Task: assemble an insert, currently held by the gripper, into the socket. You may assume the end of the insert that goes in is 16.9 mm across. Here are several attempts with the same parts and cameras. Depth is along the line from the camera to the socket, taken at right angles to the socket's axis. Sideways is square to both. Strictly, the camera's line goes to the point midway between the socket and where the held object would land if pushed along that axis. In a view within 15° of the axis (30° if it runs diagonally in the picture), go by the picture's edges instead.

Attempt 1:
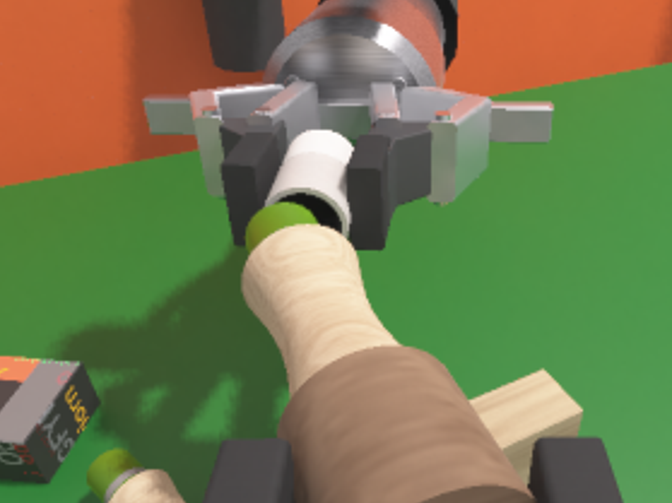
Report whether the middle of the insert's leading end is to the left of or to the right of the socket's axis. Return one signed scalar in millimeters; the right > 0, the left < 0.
-4.3
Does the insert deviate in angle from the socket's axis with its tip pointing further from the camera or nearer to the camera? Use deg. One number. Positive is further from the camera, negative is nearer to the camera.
8.5
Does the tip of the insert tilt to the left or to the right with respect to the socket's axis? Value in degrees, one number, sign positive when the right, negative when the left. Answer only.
-19.3
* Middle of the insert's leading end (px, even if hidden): [281, 235]
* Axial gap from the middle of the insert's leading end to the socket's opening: 4.1 mm

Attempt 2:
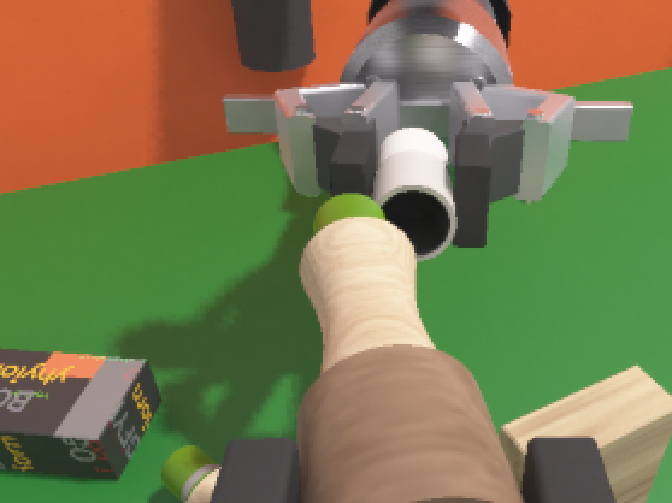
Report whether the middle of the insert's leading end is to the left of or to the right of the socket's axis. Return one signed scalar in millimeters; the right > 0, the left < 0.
-14.9
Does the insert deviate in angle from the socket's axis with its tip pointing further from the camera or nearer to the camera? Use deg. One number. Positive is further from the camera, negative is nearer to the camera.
1.4
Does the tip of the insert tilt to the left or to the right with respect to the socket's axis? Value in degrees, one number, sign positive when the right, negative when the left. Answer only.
-9.9
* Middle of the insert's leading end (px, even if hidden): [349, 225]
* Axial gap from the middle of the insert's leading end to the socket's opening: 1.8 mm

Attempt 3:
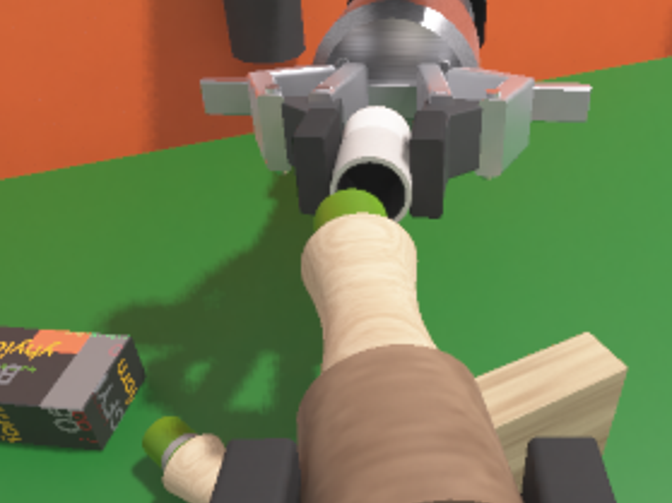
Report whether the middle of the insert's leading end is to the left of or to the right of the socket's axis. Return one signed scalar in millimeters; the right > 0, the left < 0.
-4.0
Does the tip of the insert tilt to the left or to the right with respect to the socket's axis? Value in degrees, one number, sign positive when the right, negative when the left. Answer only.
-9.6
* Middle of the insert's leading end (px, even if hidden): [350, 220]
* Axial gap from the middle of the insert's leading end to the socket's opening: 14.2 mm

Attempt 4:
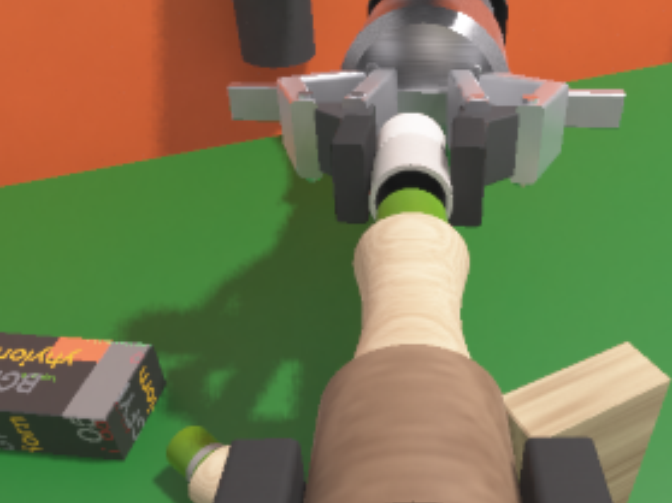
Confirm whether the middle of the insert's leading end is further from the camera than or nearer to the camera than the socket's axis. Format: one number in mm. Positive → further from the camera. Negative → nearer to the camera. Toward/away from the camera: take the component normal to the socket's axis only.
0.0
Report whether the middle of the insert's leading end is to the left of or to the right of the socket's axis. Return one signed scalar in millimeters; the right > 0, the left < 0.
0.0
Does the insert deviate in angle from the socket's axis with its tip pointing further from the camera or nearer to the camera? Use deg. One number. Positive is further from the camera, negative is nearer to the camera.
0.0
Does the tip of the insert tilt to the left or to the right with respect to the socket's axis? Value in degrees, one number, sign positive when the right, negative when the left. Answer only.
0.0
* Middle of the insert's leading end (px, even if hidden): [411, 220]
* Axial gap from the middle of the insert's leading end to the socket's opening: 9.0 mm

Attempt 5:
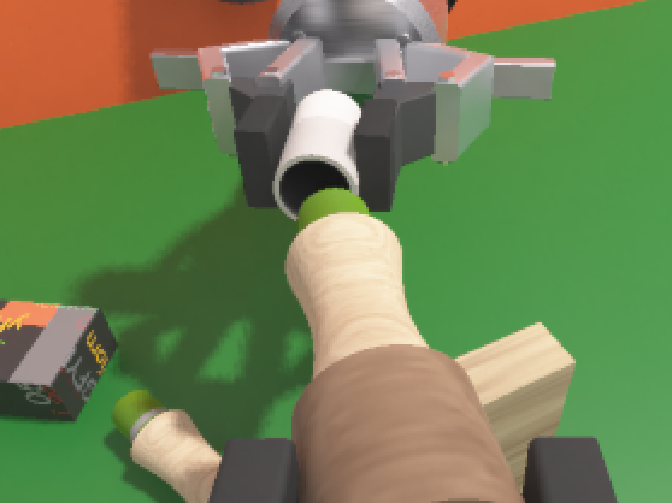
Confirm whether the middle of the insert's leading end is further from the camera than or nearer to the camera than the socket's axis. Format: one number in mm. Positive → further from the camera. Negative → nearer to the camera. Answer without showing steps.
-1.5
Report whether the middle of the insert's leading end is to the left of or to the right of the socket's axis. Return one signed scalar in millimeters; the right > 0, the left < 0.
5.4
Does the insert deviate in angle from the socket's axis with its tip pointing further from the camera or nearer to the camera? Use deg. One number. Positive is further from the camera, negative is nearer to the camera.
8.3
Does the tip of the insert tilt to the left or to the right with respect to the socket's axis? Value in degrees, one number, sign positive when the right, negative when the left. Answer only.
-10.9
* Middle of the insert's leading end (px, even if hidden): [333, 220]
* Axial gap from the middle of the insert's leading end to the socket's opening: 12.8 mm
